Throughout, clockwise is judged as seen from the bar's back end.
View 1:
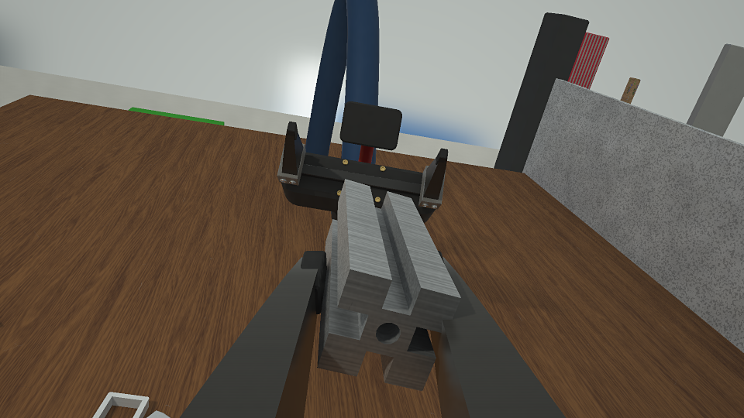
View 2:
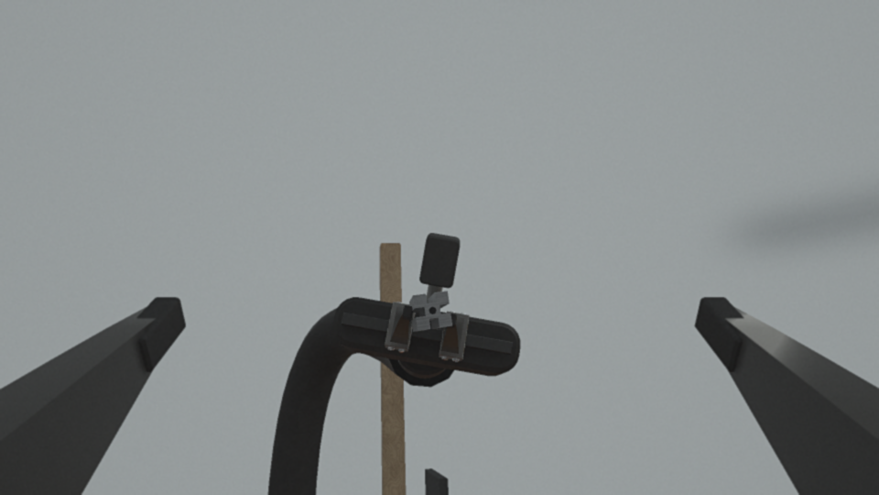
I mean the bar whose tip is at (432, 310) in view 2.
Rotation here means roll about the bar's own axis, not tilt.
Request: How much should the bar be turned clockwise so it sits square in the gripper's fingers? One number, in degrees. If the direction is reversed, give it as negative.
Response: -18
